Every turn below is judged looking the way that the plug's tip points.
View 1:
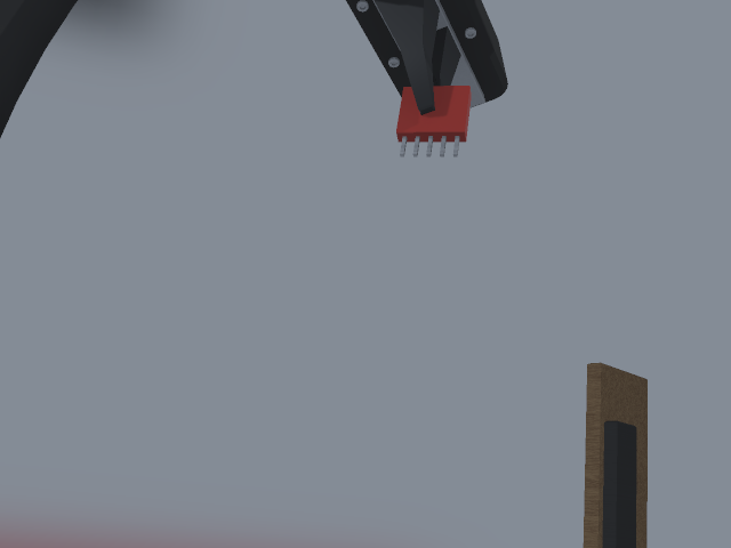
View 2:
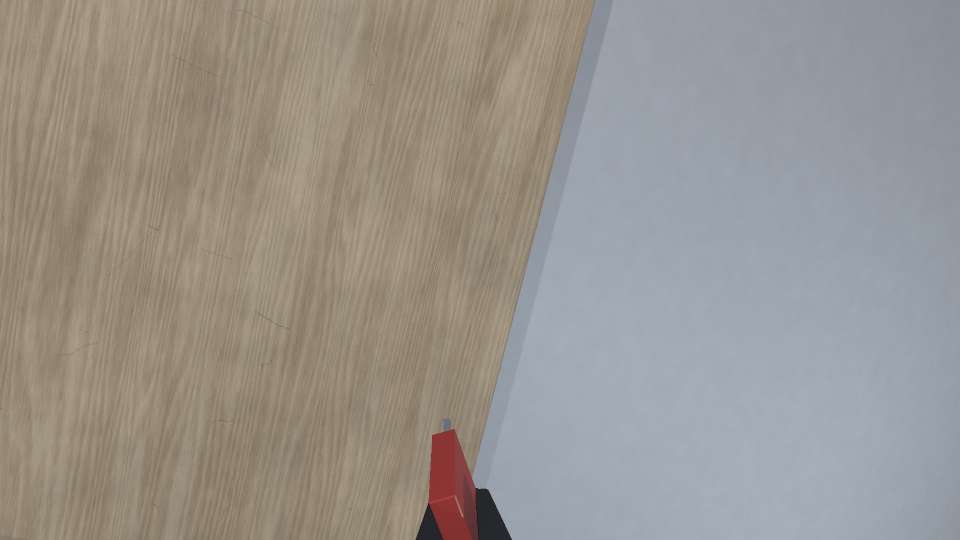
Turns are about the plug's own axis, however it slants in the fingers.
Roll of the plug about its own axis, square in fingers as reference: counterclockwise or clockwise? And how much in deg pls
Counterclockwise, 14°
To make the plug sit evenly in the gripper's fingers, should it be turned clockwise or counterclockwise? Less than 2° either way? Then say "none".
Clockwise
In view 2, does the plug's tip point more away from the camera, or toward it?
Away
